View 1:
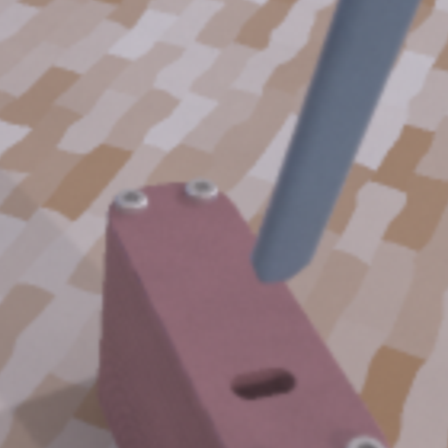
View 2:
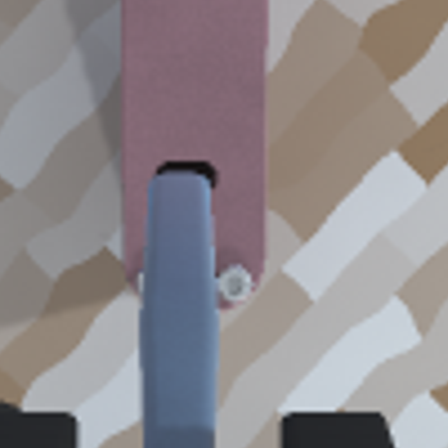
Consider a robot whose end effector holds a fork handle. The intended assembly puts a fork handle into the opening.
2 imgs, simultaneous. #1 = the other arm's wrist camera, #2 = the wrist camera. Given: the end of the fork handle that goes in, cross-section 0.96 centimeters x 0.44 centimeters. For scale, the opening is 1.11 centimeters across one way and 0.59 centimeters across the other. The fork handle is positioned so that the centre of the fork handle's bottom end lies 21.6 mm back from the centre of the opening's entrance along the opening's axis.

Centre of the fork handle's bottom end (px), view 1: (274, 275)
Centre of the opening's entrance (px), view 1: (263, 383)
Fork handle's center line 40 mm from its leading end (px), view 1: (358, 55)
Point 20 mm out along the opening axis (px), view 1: (283, 288)
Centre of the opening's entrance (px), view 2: (186, 177)
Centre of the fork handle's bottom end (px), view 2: (179, 180)
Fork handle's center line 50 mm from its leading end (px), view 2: (179, 292)
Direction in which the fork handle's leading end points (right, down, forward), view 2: [0.00, -0.34, 0.94]
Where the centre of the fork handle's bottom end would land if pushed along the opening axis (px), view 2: (180, 169)
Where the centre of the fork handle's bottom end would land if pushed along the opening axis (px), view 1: (253, 378)
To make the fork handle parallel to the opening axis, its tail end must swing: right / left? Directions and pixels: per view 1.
Left
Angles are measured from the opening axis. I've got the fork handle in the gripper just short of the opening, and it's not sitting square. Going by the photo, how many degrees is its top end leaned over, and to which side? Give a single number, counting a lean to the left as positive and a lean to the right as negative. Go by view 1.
-6°
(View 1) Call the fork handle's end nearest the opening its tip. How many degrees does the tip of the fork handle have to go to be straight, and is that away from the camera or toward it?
10°, toward the camera
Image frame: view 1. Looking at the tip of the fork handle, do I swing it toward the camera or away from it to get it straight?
Toward
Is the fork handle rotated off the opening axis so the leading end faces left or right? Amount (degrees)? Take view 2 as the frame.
0 degrees
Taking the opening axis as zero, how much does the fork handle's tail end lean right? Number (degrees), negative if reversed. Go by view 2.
0
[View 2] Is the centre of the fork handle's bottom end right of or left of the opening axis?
Left
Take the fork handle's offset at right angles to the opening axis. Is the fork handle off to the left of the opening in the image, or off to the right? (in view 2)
It's off to the left.
